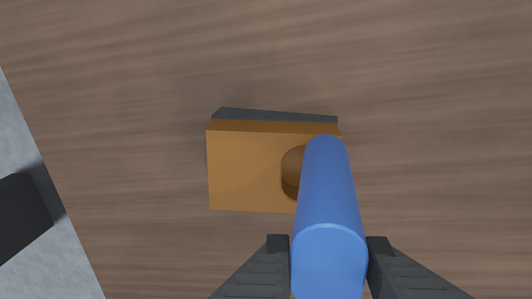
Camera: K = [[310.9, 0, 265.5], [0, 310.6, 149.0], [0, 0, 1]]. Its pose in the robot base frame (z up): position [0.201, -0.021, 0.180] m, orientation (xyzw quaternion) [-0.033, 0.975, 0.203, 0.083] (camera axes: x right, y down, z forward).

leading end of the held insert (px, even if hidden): (324, 163)
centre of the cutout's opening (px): (303, 175)
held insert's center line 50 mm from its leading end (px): (325, 217)
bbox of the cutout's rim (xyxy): [281, 147, 325, 202]
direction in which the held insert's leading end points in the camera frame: [0.17, -0.35, 0.92]
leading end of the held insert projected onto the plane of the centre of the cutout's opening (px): (324, 161)

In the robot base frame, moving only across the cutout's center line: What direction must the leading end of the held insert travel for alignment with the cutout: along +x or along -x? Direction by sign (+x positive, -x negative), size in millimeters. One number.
10.1

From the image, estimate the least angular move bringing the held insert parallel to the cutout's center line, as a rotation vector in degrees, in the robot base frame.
[-2, -8, 0]

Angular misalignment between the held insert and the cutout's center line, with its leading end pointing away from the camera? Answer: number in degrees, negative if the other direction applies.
4.3

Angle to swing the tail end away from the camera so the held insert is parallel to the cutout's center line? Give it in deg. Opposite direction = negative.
4.3

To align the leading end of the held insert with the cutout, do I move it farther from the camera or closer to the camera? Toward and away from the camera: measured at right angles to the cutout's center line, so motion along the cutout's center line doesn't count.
farther

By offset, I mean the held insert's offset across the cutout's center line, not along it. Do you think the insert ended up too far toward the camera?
Yes

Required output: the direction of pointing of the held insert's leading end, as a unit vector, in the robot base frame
[0.01, 0.04, -1.00]

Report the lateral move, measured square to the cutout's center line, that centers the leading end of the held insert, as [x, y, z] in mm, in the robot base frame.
[10.1, 8.7, 1.4]

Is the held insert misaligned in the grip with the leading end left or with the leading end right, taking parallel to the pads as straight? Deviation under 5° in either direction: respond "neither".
right

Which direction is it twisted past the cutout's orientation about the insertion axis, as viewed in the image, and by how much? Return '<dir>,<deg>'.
counterclockwise,1.8

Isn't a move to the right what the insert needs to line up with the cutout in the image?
No

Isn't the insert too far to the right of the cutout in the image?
Yes
